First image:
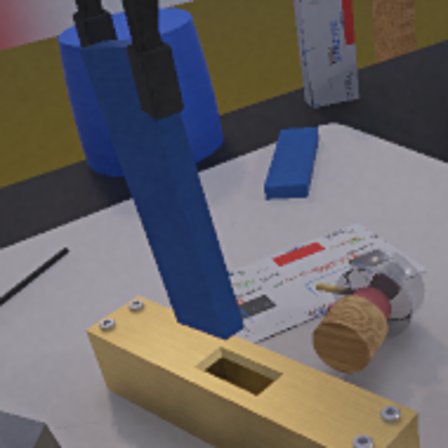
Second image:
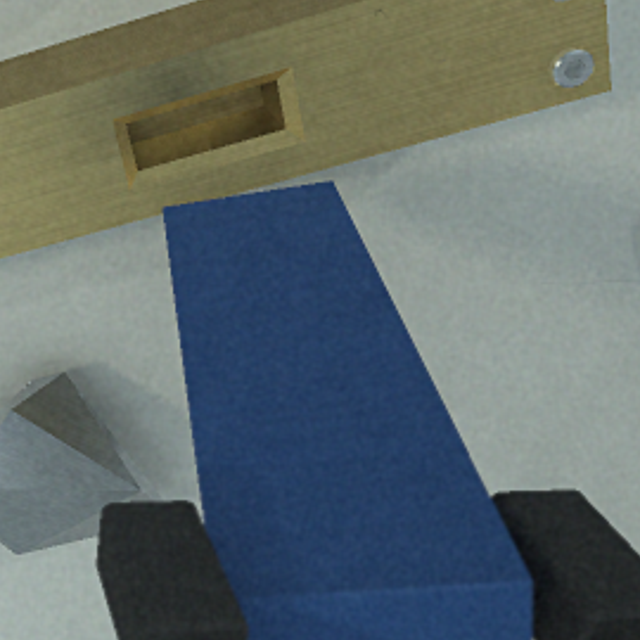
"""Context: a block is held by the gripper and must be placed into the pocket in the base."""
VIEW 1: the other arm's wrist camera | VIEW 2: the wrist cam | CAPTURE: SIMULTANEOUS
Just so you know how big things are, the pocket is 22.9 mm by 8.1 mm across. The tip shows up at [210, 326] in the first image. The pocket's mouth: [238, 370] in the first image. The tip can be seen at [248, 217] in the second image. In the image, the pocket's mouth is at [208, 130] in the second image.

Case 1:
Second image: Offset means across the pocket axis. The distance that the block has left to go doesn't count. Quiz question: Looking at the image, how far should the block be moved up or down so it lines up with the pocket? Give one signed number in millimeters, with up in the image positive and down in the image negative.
+5.8 mm

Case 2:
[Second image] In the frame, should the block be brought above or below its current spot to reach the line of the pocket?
Above

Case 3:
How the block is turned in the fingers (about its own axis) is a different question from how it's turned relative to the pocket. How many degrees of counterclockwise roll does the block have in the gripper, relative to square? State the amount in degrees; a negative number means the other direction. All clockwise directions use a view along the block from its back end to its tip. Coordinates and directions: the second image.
13.4

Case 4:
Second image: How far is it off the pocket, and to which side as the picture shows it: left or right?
1.6 mm to the right

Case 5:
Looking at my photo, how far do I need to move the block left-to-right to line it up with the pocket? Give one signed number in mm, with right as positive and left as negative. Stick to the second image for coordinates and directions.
-1.6 mm

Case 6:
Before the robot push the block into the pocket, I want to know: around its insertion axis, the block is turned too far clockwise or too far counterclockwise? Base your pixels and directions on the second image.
Too far clockwise

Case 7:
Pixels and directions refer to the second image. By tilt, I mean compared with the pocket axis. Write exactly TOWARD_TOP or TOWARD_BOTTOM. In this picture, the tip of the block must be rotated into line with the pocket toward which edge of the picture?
TOWARD_BOTTOM

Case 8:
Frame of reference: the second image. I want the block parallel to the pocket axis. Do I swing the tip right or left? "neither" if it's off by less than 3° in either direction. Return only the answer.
left

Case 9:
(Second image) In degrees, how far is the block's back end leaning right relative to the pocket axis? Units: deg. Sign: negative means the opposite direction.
-7.3
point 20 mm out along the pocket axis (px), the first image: [226, 317]
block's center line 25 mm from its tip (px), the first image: [184, 247]
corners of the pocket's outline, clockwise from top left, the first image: [202, 365], [220, 351], [274, 375], [256, 390]
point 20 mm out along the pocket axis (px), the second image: [241, 176]
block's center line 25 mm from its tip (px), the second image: [274, 304]
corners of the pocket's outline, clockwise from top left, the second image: [127, 127], [280, 83], [289, 133], [139, 175]
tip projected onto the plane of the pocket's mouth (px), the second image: [214, 166]
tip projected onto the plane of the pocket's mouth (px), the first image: [223, 380]

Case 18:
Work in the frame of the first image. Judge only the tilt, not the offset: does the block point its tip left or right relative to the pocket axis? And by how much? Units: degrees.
4.2° right

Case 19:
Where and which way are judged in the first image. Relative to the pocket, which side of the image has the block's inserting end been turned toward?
Right
